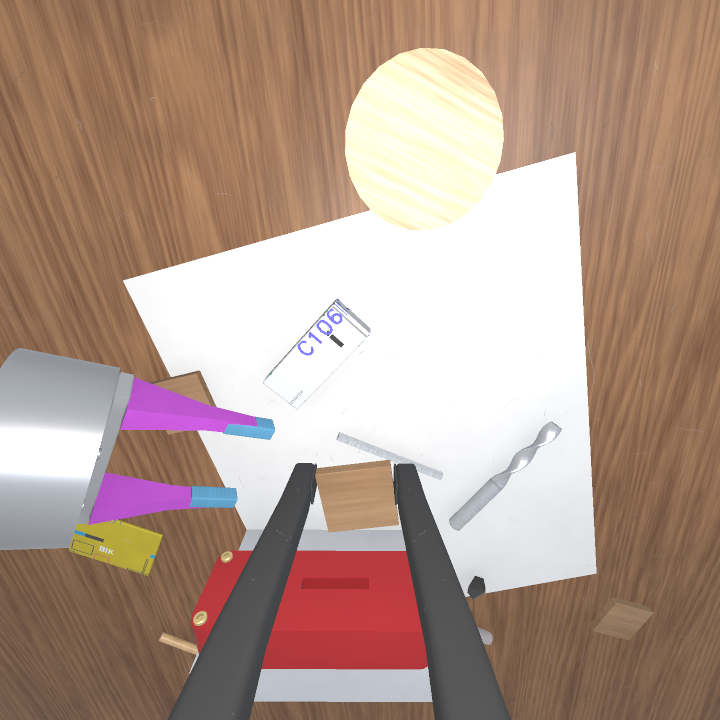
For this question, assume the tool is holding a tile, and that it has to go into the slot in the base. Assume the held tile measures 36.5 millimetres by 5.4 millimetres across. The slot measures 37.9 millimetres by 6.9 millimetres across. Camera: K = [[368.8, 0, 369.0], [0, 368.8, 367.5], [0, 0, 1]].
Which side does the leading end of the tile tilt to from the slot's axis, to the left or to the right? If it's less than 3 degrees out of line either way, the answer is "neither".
right
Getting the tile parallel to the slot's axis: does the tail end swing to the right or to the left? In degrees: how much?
right, 8 degrees
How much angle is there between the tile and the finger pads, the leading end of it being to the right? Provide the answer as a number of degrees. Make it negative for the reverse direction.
+8
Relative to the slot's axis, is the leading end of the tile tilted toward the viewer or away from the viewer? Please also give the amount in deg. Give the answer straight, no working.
0 degrees
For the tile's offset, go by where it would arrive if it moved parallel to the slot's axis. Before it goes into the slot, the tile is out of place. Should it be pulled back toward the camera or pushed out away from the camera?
Pushed out
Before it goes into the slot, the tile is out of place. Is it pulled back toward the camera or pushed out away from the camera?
Pulled back
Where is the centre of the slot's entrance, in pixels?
(335, 583)
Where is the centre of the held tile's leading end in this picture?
(363, 525)
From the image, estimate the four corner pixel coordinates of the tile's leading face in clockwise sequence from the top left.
(329, 524), (398, 517), (399, 525), (328, 532)
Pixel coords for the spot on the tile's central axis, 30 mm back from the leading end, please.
(354, 478)
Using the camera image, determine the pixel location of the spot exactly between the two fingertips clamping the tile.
(355, 472)
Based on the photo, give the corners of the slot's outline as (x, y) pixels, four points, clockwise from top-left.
(302, 577), (369, 578), (369, 589), (300, 588)
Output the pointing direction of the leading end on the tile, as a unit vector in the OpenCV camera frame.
[0.14, 0.92, 0.37]
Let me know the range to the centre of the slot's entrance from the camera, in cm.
24.2 cm
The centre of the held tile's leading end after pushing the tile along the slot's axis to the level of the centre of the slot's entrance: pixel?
(363, 584)
